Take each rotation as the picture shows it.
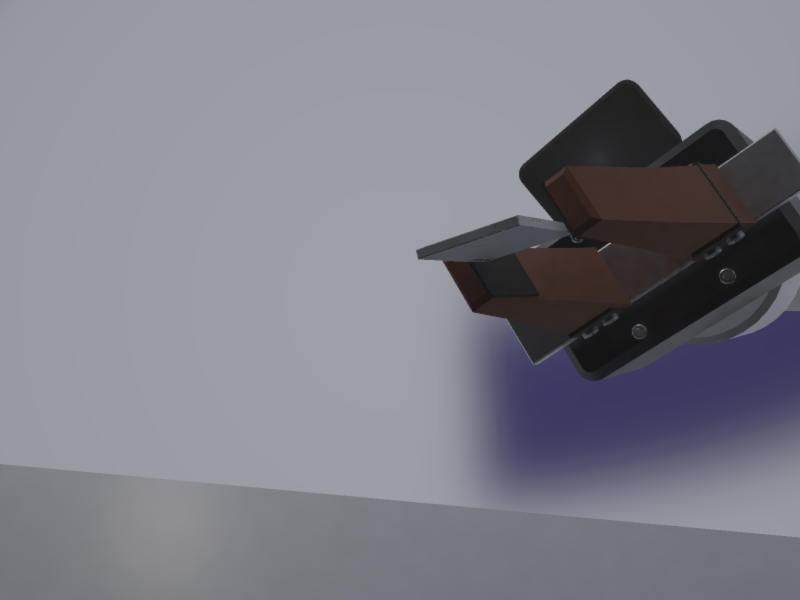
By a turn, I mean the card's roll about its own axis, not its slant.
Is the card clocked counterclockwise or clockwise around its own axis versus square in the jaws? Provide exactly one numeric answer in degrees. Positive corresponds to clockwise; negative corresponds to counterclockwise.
18
